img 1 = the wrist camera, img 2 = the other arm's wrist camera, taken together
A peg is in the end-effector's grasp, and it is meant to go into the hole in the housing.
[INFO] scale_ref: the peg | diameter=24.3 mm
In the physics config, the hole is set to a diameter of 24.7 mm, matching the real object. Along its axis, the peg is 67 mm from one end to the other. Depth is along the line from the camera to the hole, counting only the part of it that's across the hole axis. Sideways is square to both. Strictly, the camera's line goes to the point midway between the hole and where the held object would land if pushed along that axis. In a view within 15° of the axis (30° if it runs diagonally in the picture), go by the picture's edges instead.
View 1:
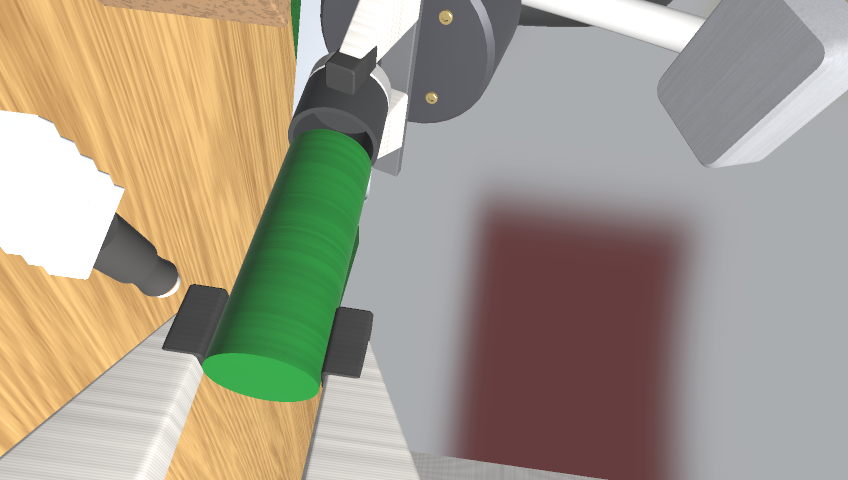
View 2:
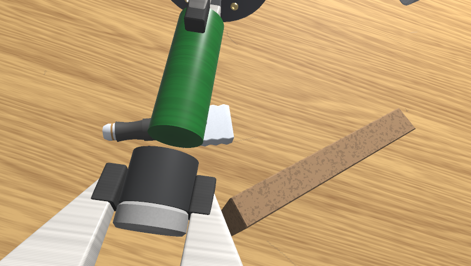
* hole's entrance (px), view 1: (333, 144)
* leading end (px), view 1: (330, 162)
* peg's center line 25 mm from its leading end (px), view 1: (309, 228)
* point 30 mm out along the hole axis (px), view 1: (310, 219)
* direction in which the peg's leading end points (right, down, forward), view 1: [0.10, -0.78, 0.62]
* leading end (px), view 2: (175, 137)
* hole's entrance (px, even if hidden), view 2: (166, 158)
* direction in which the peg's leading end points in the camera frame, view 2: [-0.12, 0.90, -0.41]
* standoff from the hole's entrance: 10 mm
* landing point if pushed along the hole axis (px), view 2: (171, 158)
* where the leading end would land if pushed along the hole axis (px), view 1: (336, 140)
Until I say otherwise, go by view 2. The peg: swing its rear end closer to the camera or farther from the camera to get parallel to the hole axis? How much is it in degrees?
0 degrees
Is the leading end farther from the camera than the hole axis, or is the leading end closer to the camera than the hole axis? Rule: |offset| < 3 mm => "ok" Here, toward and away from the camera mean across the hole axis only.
ok
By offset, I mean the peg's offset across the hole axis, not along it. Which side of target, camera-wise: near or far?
Near.
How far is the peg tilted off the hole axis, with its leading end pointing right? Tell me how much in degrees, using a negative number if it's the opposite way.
0
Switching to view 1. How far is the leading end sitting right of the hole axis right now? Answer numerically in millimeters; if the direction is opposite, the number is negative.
+1
